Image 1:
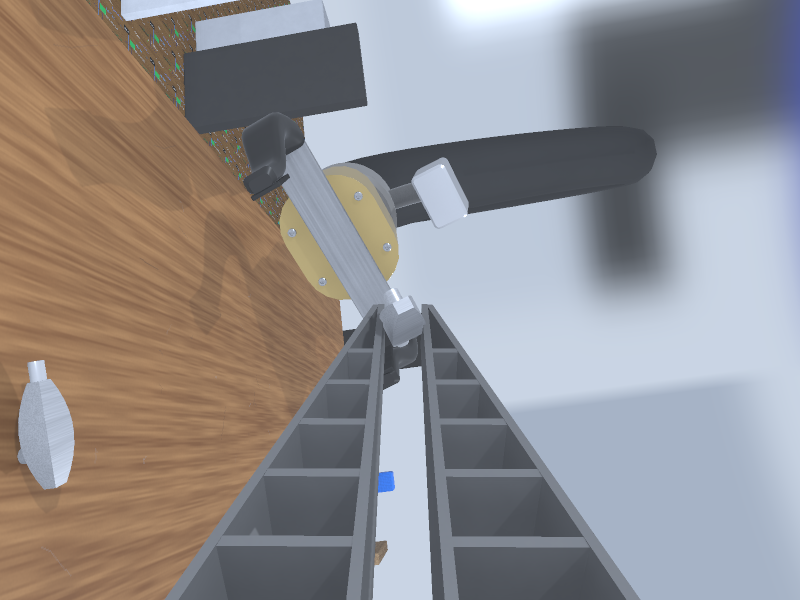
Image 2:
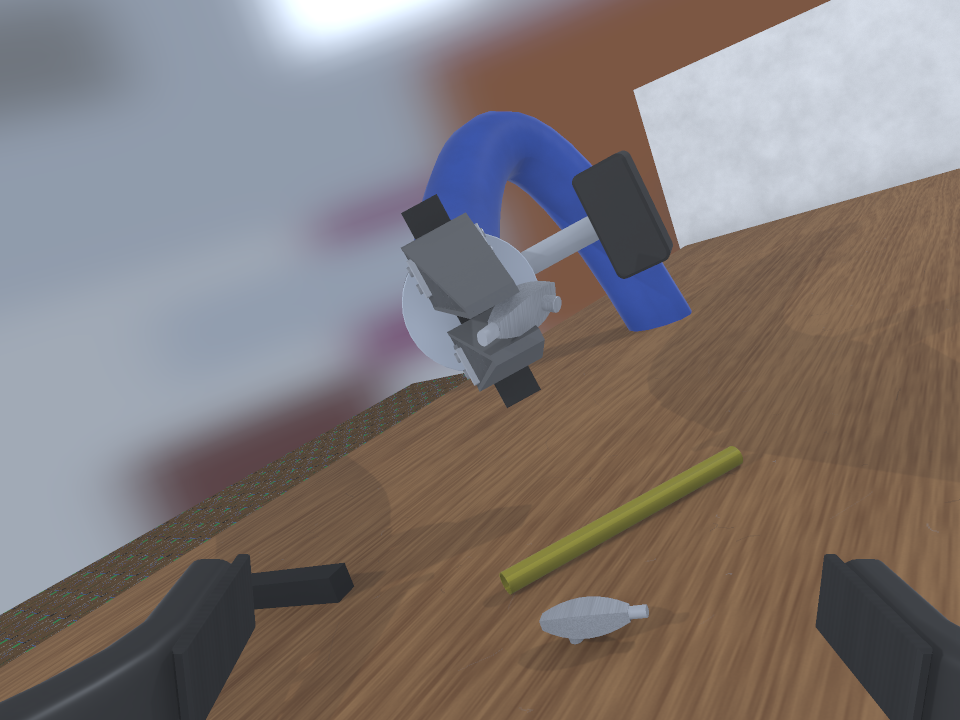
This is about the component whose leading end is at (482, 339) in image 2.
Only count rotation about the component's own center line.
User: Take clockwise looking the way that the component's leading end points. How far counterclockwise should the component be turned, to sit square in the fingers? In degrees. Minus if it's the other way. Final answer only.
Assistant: -27
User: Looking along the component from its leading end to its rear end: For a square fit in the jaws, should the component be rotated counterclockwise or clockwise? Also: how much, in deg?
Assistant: Counterclockwise, 27°
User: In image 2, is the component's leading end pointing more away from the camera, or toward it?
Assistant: Toward
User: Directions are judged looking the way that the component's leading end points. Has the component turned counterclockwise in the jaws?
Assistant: Yes
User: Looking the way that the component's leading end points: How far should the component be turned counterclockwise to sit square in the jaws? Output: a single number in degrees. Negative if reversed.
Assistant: -27
